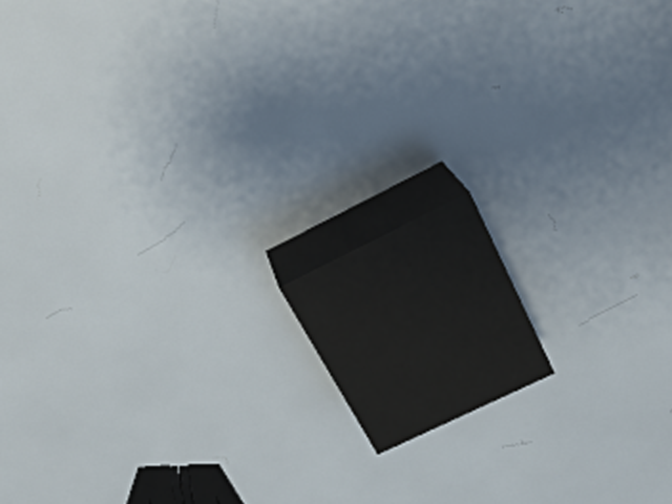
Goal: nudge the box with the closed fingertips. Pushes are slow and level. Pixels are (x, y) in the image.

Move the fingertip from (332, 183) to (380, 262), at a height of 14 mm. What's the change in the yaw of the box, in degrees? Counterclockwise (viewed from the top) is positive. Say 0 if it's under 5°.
0
